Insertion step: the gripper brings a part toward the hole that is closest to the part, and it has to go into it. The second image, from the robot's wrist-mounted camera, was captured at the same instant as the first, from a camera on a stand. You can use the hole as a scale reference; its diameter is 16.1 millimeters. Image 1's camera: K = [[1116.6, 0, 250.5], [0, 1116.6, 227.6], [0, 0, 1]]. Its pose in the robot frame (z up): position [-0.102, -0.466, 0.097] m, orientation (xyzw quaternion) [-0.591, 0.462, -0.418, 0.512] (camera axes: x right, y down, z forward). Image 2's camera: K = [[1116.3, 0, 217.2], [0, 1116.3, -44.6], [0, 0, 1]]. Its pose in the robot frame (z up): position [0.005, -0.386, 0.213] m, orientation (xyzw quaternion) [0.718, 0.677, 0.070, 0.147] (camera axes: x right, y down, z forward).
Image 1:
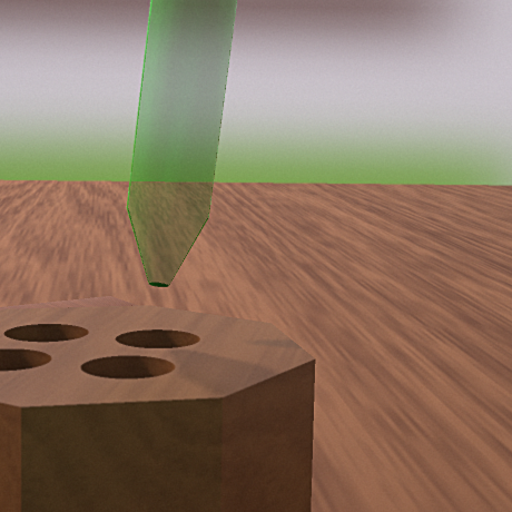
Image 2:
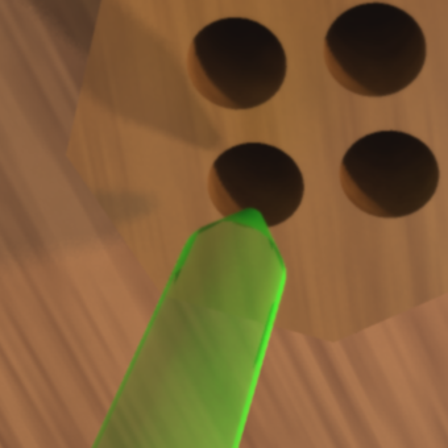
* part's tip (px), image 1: (158, 284)
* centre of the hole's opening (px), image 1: (158, 338)
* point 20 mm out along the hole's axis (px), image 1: (159, 234)
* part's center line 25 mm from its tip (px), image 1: (175, 153)
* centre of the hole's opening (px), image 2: (255, 185)
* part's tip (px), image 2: (250, 219)
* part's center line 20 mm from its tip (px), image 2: (223, 292)
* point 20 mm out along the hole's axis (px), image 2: (246, 253)
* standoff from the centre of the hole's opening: 0.010 m
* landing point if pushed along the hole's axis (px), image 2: (255, 186)
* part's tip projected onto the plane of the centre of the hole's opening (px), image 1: (158, 338)

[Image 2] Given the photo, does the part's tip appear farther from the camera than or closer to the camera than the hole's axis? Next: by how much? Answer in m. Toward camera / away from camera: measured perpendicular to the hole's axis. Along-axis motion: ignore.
0.000 m

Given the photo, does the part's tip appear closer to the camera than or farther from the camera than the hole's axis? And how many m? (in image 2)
0.000 m

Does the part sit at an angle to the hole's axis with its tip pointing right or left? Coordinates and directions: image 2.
right

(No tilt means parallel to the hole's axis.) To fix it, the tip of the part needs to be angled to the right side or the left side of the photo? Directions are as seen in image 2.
It needs to be angled to the left side.

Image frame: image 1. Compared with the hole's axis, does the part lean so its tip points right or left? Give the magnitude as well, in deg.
6° left

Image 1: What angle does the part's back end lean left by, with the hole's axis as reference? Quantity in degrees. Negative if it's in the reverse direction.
-6
